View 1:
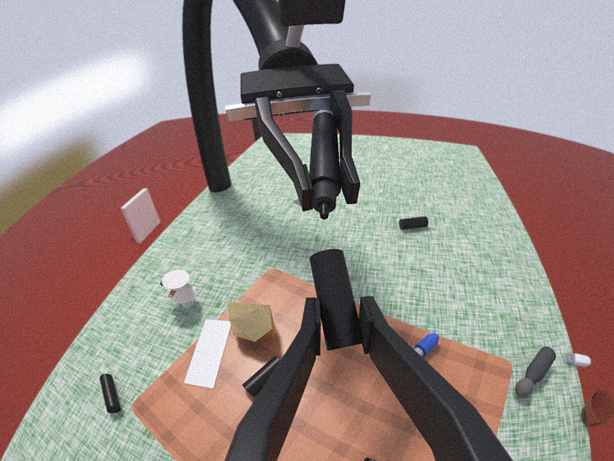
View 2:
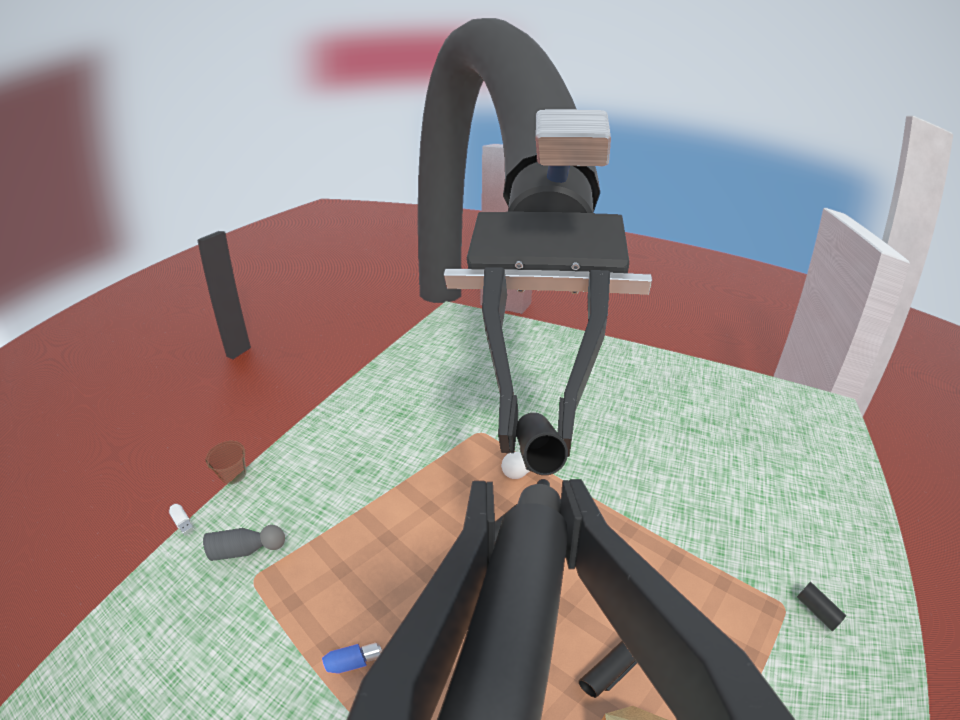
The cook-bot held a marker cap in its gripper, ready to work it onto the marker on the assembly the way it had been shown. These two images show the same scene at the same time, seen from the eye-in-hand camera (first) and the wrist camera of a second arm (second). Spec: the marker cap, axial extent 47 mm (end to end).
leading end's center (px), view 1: (326, 255)
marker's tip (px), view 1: (324, 216)
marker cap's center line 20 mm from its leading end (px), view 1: (334, 293)
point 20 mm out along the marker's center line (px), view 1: (323, 244)
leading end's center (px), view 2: (546, 454)
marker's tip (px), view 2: (543, 484)
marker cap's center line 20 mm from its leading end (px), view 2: (539, 442)
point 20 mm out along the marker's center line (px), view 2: (549, 454)
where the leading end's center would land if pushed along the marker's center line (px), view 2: (538, 491)
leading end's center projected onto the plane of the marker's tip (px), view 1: (326, 220)

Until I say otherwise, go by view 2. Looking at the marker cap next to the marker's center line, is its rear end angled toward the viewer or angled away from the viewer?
away

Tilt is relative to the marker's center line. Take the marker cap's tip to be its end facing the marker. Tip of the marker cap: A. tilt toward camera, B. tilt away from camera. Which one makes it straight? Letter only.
B

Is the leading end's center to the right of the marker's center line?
no

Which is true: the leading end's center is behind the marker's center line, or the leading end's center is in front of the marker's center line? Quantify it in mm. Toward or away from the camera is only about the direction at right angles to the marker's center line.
3.2 mm behind
